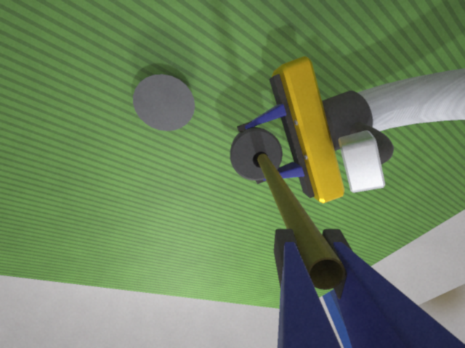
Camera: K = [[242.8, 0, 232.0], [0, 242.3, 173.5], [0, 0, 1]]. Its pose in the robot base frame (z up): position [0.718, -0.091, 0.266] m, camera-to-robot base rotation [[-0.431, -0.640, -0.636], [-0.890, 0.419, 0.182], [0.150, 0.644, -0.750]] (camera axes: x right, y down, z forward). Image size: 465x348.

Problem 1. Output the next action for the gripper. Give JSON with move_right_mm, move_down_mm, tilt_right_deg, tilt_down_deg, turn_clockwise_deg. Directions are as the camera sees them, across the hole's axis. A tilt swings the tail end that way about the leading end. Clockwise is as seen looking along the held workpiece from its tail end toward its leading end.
{"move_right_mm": -1.3, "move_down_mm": 2.0, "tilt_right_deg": 0, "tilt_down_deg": 0, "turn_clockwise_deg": 0}
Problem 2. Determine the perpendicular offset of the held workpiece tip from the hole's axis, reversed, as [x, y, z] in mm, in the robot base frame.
[-1.0, 2.1, 0.7]
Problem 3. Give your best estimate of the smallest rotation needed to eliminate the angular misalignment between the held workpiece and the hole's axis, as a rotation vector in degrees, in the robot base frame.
[0, 0, 0]
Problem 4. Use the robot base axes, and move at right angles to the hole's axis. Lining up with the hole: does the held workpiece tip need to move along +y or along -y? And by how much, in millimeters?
+y, 2 mm
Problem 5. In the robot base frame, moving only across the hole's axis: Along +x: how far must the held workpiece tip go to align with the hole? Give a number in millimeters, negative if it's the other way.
-1
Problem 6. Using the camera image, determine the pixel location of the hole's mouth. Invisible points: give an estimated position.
(260, 159)
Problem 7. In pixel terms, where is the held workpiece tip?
(263, 159)
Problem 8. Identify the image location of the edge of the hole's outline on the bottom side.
(260, 167)
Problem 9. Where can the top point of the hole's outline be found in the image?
(261, 151)
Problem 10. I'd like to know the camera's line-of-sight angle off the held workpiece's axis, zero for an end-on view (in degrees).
12°
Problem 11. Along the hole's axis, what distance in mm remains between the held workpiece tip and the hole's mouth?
Can't tell exactly from nearly end-on: probably 0 to 21 mm. A side view would settle it.
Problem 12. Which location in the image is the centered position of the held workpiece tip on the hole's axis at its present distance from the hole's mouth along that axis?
(261, 161)
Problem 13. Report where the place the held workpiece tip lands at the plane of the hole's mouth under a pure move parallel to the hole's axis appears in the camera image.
(262, 157)
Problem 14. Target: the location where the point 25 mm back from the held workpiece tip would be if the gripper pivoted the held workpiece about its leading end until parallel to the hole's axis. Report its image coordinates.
(266, 164)
